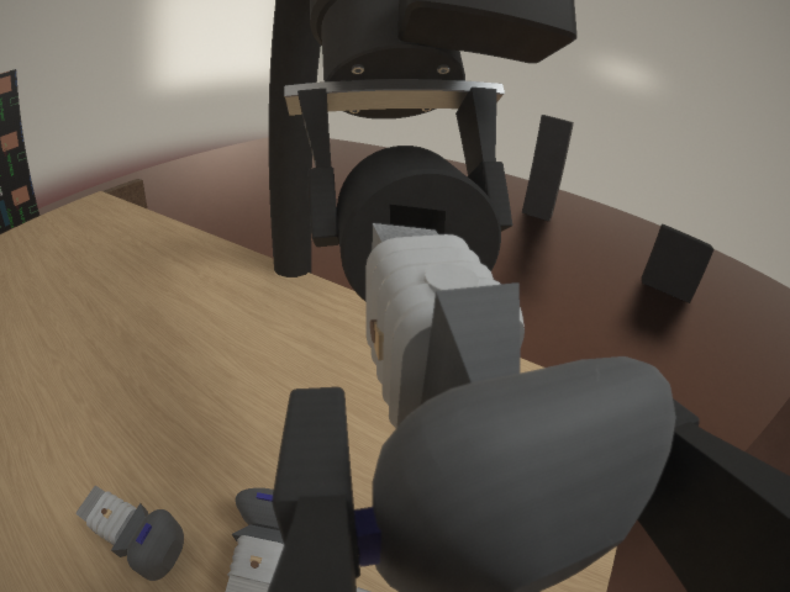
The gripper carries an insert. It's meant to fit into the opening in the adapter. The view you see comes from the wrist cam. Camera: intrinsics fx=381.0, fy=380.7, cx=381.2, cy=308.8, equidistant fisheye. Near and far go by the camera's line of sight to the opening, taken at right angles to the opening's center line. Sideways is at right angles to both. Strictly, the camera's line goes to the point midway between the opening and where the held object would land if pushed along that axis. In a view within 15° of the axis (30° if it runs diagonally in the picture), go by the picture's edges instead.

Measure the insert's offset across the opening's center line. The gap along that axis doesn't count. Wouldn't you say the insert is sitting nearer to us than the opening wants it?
Yes

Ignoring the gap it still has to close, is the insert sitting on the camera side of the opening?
Yes

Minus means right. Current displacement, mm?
7.3 mm

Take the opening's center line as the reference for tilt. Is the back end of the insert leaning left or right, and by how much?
Right, 4°

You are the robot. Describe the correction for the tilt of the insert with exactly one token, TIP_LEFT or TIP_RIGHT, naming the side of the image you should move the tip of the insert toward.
TIP_RIGHT

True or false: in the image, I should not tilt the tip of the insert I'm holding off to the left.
True

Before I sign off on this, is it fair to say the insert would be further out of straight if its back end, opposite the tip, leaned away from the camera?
Yes

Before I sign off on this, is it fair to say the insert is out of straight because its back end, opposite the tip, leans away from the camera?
Yes

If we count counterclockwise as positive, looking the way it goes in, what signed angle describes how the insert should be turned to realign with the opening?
2°

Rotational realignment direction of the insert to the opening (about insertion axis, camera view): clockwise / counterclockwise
counterclockwise

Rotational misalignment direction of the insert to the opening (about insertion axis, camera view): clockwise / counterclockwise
clockwise
